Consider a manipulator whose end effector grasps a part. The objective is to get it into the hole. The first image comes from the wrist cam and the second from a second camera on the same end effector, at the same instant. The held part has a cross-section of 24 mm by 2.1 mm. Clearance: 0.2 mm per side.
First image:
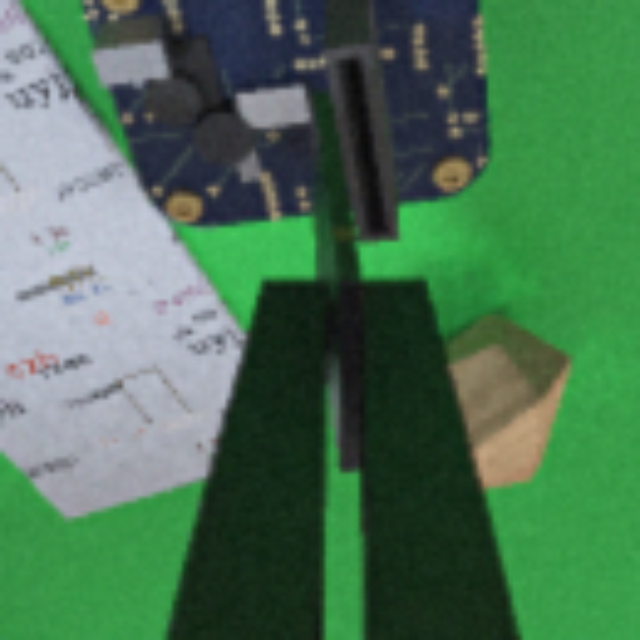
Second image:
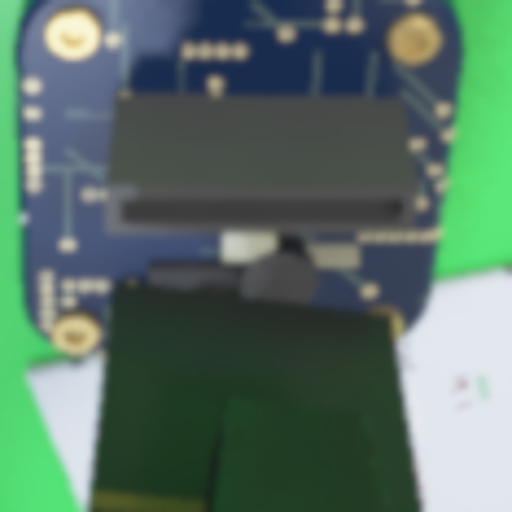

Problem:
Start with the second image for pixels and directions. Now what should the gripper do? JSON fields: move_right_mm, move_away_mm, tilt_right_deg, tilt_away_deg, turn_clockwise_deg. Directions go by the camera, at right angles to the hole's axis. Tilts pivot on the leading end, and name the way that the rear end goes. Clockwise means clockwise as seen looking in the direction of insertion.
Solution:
{"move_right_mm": 1.2, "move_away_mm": -4.6, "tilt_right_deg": 0, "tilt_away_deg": 6, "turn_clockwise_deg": -9}
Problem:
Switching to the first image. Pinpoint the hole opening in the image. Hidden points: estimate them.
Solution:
(364, 151)
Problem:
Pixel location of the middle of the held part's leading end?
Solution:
(322, 185)
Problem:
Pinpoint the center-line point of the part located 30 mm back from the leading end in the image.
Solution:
(348, 369)
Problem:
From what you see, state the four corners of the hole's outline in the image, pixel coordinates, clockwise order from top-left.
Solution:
(336, 59), (360, 55), (388, 232), (367, 235)
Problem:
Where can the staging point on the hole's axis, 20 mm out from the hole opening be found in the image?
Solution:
(366, 261)
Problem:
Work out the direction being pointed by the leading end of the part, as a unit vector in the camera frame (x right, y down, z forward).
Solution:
[-0.09, -0.66, 0.74]
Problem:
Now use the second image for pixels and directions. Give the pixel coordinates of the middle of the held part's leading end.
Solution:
(253, 306)
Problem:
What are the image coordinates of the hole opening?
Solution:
(263, 210)
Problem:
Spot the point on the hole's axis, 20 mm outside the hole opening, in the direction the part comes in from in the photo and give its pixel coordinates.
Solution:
(270, 379)
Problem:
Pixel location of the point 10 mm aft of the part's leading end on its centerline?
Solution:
(255, 384)
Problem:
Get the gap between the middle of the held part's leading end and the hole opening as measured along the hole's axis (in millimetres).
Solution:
7 mm
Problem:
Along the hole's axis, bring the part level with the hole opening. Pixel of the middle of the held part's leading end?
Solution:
(251, 252)
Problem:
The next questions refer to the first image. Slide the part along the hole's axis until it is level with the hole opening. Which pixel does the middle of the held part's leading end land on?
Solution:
(323, 150)
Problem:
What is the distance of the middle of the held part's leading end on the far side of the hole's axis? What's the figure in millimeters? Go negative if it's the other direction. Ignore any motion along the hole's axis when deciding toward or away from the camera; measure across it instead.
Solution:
0
